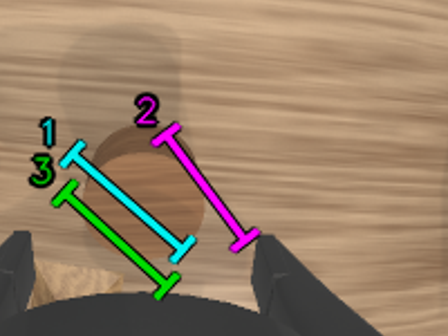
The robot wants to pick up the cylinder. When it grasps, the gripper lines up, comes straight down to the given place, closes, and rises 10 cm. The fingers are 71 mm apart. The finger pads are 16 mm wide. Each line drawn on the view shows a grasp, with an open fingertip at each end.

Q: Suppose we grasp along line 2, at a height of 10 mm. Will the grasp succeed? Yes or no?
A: No
